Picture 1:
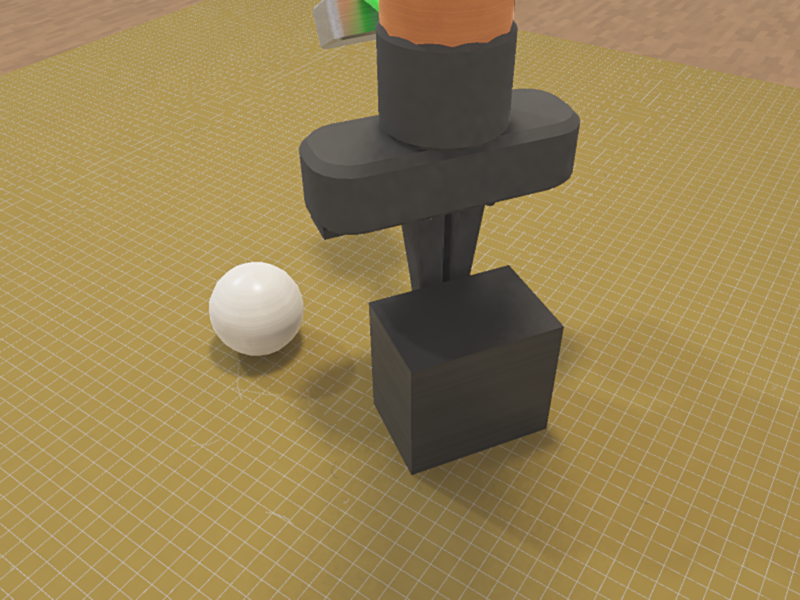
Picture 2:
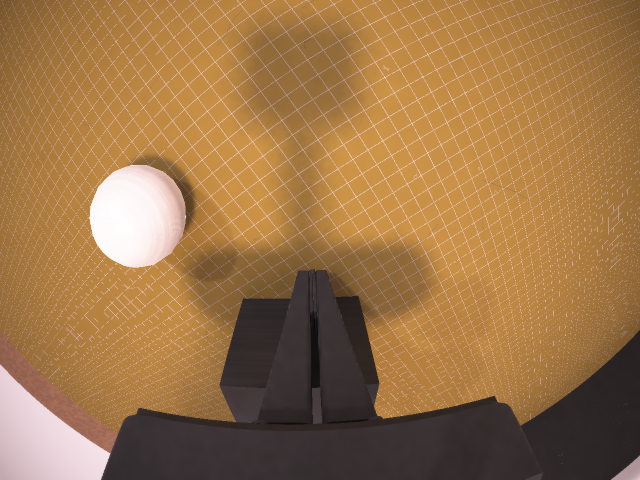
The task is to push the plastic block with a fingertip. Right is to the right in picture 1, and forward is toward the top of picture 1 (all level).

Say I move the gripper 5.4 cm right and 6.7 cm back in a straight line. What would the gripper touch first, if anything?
The plastic block
